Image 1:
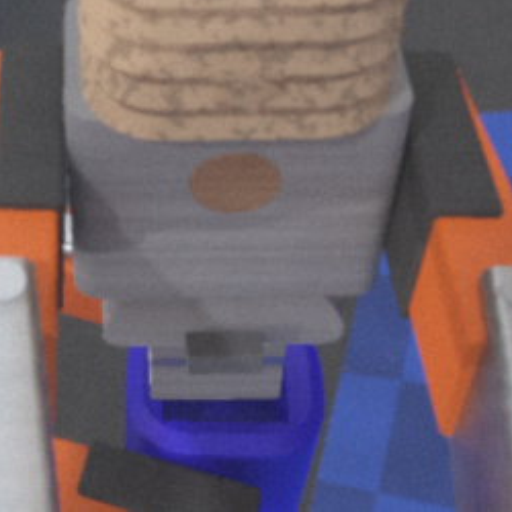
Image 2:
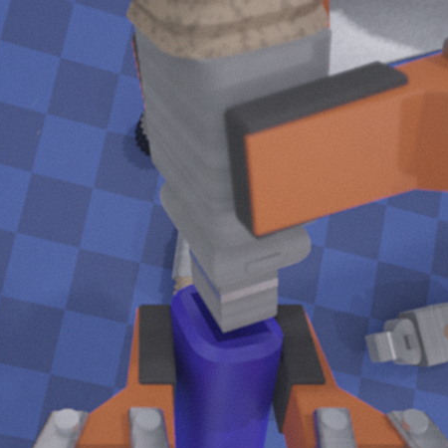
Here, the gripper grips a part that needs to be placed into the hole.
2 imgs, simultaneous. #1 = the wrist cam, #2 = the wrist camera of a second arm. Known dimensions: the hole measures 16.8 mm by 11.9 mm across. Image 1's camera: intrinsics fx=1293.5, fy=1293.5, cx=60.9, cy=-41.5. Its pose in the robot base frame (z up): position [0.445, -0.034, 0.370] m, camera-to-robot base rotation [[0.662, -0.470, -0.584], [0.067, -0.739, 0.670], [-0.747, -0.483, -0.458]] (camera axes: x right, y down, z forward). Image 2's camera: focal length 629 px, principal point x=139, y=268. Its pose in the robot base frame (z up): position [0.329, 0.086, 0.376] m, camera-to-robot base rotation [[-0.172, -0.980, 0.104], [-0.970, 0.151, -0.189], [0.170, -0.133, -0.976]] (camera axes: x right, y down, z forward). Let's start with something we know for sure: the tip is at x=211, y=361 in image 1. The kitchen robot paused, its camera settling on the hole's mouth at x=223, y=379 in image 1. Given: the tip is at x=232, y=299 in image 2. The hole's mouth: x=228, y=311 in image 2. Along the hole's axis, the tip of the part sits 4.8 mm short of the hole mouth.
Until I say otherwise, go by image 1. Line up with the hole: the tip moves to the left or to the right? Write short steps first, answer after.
Tip at x=211, y=361, hole at x=223, y=379
Gap along the axis ≈ 4.8 mm
Pushed straight in, it lands at x=209, y=376
Its miss has a component of 14.4 px to the left
Scale that way ≈ 7.49 px/mm
Offset = 14.4 / 7.49 = 1.9 mm
Answer: Right
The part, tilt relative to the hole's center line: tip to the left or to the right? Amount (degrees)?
2° right
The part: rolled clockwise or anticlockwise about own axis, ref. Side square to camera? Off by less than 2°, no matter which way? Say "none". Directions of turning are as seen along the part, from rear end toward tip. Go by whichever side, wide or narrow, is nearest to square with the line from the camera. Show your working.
Across its tip, its midline runs from x=151, y=361 to x=270, y=360
Square to the camera, that would run from x=152, y=355 to x=270, y=367
So it's rolled about 8° anticlockwise
Answer: Anticlockwise
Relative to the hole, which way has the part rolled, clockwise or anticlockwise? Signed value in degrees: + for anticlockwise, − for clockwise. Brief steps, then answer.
Across its tip, its midline runs from x=151, y=361 to x=270, y=360
Matched to the hole, that would run from x=151, y=360 to x=270, y=362
So it's rolled about 2° anticlockwise
Answer: 2
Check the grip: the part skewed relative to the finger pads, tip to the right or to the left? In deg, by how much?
3° right
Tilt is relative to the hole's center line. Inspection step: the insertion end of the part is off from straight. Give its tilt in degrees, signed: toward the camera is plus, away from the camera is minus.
7°
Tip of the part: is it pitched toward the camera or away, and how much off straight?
Toward, 7°
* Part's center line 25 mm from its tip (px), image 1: x=218, y=245
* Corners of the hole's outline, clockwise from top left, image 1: x=160, y=337, x=282, y=339, x=289, y=423, x=162, y=420
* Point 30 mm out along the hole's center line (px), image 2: x=240, y=188
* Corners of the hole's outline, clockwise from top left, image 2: x=189, y=293, x=238, y=283, x=271, y=331, x=217, y=342
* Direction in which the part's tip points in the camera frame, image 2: [0.12, 0.77, 0.63]
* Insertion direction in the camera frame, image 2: [0.01, 0.80, 0.59]
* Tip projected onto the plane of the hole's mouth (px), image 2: x=231, y=317
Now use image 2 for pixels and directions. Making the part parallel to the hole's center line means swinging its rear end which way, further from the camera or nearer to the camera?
Further
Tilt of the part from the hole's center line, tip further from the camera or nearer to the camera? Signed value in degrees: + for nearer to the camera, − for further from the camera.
-4
